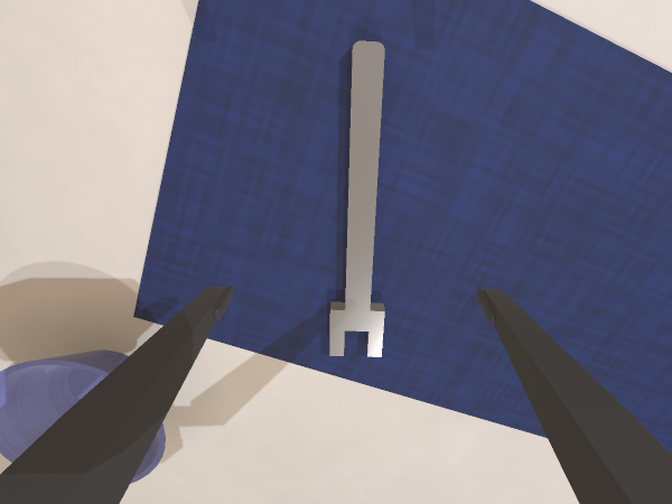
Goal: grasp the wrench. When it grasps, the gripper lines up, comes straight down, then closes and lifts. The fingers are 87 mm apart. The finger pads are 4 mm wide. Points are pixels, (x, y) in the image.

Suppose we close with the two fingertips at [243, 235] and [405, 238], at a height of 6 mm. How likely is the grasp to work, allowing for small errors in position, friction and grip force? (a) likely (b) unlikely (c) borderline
c
